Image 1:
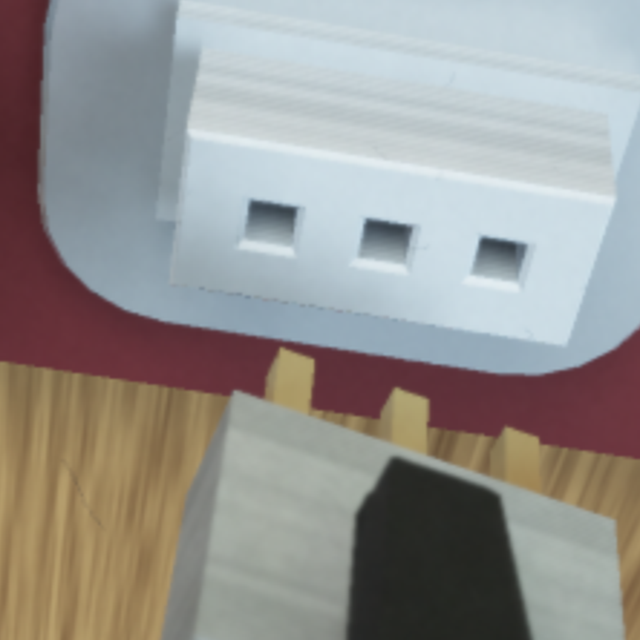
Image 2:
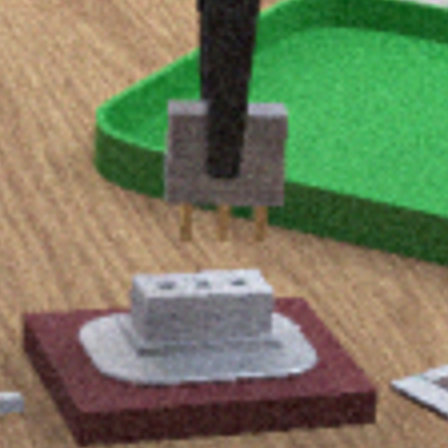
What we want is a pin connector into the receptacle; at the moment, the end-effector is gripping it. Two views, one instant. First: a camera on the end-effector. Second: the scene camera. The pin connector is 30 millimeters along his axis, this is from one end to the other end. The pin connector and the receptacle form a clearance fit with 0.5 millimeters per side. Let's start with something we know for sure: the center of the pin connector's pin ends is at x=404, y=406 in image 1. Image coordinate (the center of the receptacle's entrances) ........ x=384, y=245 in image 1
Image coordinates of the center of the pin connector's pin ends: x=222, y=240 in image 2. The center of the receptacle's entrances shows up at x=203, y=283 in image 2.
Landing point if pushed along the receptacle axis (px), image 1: x=408, y=296
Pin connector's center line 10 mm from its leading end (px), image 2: x=224, y=197
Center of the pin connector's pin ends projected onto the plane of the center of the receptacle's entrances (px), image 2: x=218, y=289
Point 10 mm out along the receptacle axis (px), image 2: x=206, y=241
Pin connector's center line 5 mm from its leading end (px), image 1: x=401, y=455

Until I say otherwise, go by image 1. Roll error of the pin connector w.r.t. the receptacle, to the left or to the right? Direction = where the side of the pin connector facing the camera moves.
Right

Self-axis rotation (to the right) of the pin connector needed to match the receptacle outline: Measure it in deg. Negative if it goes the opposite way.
-12

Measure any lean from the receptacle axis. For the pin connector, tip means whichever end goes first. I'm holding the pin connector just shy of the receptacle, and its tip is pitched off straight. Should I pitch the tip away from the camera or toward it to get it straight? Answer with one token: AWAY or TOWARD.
TOWARD

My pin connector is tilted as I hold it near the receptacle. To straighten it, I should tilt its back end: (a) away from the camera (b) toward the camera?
a

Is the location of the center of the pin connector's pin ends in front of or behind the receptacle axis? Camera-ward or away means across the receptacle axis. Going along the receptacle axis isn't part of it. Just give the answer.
Behind

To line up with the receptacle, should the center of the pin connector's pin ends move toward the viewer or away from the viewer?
Toward
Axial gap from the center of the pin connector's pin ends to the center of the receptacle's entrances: 11.8 mm
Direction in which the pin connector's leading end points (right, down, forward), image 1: [0.08, -0.71, 0.70]

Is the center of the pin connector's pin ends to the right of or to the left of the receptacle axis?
Right

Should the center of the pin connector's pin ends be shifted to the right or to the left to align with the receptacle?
Left

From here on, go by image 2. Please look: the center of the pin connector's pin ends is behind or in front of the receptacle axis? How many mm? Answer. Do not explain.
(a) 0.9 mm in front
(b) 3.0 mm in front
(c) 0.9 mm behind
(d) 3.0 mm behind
b

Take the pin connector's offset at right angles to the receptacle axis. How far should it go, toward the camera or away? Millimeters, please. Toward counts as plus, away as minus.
-3.0 mm
